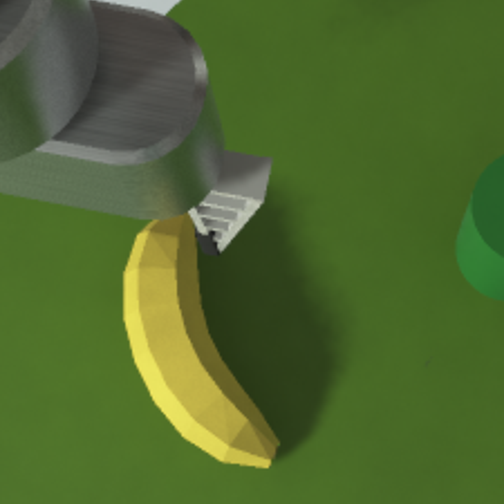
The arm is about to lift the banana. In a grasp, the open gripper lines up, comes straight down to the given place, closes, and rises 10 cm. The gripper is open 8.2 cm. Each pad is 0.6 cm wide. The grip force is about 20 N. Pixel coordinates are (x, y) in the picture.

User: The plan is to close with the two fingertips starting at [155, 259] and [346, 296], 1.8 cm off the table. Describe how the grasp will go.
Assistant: A finger hits the banana on the way in.
